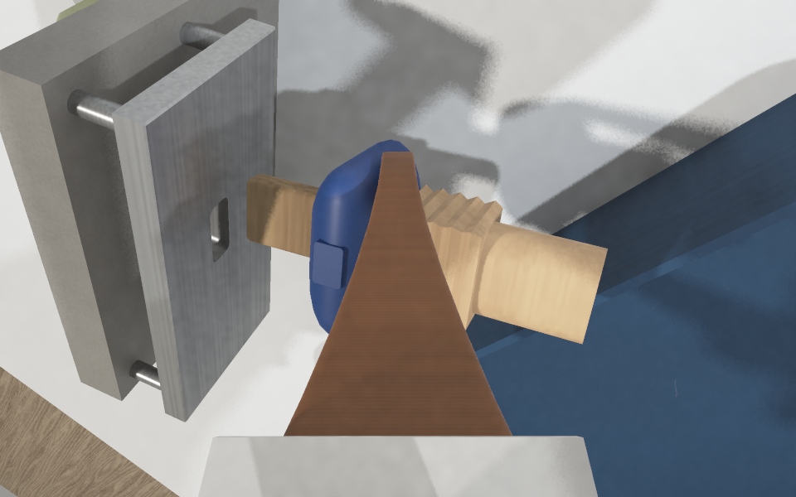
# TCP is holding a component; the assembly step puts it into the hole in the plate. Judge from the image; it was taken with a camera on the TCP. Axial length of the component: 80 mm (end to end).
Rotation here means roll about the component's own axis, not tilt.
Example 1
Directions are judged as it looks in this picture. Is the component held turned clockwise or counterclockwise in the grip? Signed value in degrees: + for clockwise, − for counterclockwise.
+16
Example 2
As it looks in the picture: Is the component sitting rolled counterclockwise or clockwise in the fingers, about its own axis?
Clockwise
